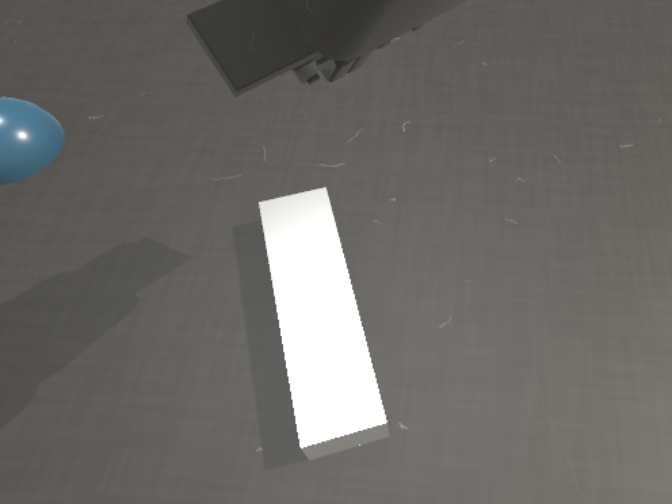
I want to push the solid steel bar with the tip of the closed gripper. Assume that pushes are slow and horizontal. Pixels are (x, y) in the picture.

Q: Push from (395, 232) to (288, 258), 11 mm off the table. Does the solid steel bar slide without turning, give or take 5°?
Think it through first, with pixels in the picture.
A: In the picture, it goes mostly left.
The center of mass is at (318, 308).
The push's line passes above the center of mass.
Pushing left, above the center of mass, turns it counterclockwise.
Answer: No
